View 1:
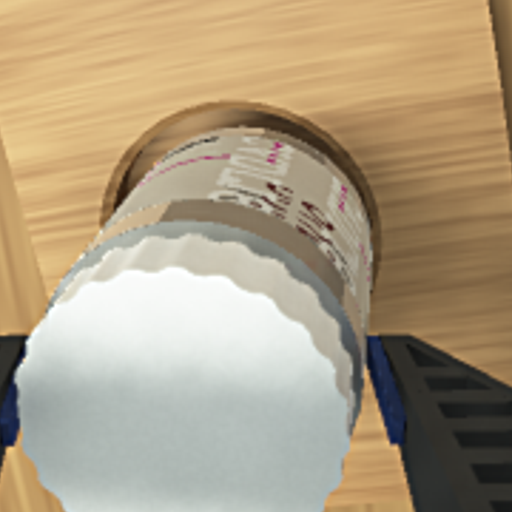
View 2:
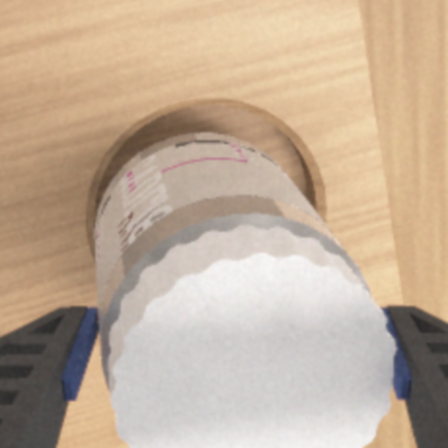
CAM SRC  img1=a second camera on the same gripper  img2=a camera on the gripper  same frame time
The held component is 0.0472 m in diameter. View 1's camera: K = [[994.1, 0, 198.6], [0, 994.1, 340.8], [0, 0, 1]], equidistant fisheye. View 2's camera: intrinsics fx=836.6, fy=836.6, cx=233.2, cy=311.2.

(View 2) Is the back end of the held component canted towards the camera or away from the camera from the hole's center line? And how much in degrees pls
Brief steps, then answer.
Leading end at (199, 233)
50 mm back along its center line: (237, 334)
If it were straight, that would be at (237, 334)
The difference has a component of 0.0 px towards the camera
At about 5.05 px/mm, that's 0.0 / 5.05 = 0.0 mm
Its back end leans asin(0.0 / 50) = 0° that way
Final answer: 0°
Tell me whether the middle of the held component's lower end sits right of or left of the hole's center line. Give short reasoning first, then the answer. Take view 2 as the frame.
Leading end at (199, 233), hole at (208, 220)
Gap along the axis ≈ 5.0 mm
Pushed straight in, it lands at (197, 226)
Its miss has a component of 13.0 px left
Scale that way ≈ 4.32 px/mm
Offset = 13.0 / 4.32 = 3.0 mm
Final answer: left
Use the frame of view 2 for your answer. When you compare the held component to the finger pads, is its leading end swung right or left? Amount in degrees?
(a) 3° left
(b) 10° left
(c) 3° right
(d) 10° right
b
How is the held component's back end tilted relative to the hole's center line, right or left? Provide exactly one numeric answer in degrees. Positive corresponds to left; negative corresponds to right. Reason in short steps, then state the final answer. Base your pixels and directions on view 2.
Leading end at (199, 233)
50 mm back along its center line: (237, 334)
If it were straight, that would be at (237, 334)
The difference has a component of 0.0 px right
At about 5.77 px/mm, that's 0.0 / 5.77 = 0.0 mm
Its back end leans asin(0.0 / 50) = 0° that way
Final answer: 0
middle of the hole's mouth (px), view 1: (238, 241)
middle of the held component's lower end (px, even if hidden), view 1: (248, 244)
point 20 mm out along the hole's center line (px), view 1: (222, 279)
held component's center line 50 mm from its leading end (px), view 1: (202, 363)
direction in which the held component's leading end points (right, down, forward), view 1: [0.18, -0.43, 0.88]
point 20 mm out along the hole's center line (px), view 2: (222, 252)
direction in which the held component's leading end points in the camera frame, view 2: [-0.16, -0.43, 0.89]
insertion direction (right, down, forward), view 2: [-0.16, -0.43, 0.89]
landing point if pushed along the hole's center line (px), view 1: (252, 236)
